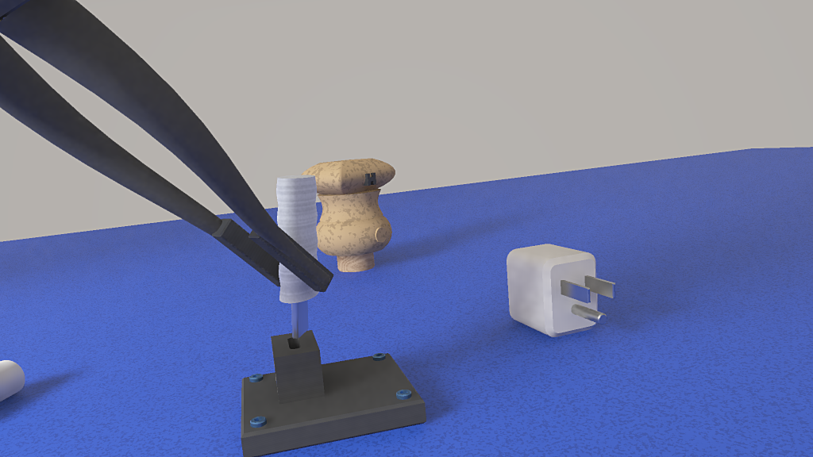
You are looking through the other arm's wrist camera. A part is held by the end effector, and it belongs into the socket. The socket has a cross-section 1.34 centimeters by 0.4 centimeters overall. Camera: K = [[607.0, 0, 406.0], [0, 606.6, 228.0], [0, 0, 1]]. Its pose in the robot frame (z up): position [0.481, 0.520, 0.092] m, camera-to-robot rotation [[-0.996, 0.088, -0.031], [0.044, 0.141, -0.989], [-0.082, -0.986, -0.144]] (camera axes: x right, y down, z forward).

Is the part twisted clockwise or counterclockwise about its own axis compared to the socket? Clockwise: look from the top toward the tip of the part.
clockwise
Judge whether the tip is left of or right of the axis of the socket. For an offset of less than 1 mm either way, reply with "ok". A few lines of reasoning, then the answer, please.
Tip at (300, 333), socket at (294, 342)
Gap along the axis ≈ 3.1 mm
Pushed straight in, it lands at (301, 341)
Its miss has a component of 7.4 px right
Scale that way ≈ 2.9 px/mm
Offset = 7.4 / 2.9 = 2.6 mm
So: right
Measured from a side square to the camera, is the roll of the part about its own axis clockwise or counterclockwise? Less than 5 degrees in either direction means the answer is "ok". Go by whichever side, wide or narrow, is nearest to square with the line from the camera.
clockwise
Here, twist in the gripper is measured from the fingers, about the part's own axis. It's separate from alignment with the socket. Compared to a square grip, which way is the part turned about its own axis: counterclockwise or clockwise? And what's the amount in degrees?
counterclockwise, 31 degrees
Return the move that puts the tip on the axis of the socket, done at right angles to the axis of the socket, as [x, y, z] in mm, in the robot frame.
[2.5, 0.5, 0.0]
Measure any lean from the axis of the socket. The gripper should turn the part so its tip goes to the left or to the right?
So the tip goes to the right.
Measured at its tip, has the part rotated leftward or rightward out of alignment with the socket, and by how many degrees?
Leftward, 5°
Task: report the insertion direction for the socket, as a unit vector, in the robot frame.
[0.00, 0.00, -1.00]
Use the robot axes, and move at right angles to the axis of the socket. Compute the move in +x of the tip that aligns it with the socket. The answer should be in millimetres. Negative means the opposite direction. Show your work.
Move right ≈ -2.6 mm, along [-0.99, -0.17, 0.00]
Move away from the camera ≈ -0.1 mm, along [0.17, -0.99, 0.00]
x: -2.6 × -0.99 + -0.1 × 0.17 = 2.6 mm
So: 2.6
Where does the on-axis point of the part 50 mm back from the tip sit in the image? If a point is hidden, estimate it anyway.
(297, 191)
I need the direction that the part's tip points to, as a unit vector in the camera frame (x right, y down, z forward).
[0.00, 0.99, 0.14]
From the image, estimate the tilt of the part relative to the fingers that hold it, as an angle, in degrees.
49 degrees
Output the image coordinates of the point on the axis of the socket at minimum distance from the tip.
(293, 334)
